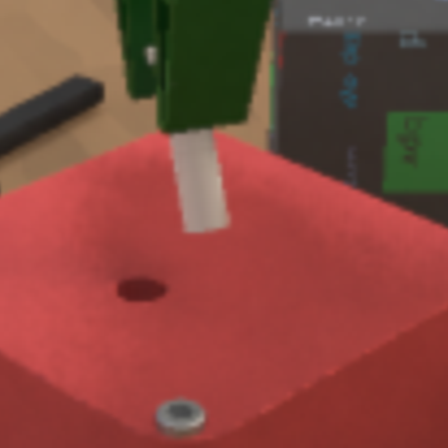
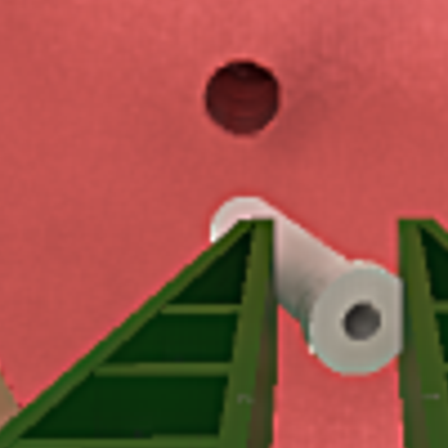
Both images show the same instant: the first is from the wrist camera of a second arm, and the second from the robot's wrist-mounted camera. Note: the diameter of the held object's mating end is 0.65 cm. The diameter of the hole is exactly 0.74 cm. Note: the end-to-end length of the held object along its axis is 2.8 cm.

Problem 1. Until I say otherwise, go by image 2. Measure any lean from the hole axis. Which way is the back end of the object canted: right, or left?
It's canted right.
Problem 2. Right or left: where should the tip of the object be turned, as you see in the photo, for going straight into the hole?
right
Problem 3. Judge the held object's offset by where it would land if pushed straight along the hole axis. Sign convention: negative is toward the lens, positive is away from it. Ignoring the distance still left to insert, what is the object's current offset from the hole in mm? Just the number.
10.4
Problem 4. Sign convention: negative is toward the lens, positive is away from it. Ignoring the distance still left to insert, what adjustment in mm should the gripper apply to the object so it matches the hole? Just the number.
-10.4
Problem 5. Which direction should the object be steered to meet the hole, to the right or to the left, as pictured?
It should be steered to the left.
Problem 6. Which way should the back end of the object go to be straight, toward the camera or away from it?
Away from the camera, by 7°.
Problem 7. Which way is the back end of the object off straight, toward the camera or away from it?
Toward the camera, by 7°.
